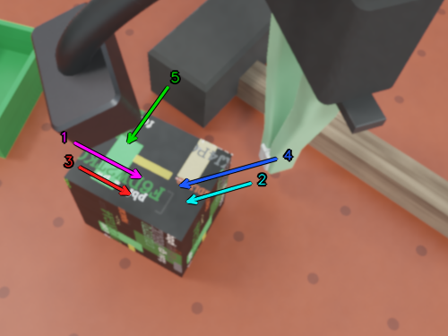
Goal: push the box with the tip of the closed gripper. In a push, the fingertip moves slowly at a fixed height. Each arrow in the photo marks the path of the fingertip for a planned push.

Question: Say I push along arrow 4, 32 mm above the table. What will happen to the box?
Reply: It slides, and turns clockwise by about 10° (seen from above).
